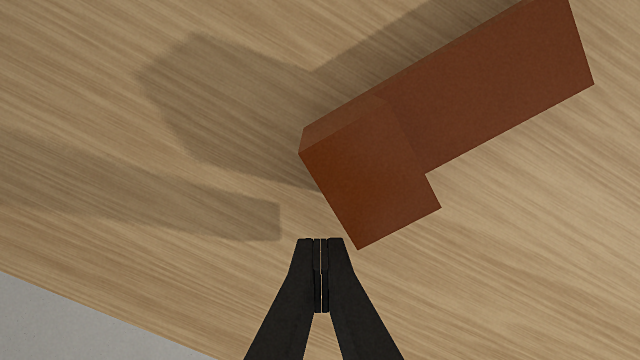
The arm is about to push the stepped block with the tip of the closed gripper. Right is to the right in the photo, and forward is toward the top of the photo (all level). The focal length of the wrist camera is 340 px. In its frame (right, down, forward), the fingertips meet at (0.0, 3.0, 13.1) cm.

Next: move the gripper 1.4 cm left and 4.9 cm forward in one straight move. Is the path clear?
No
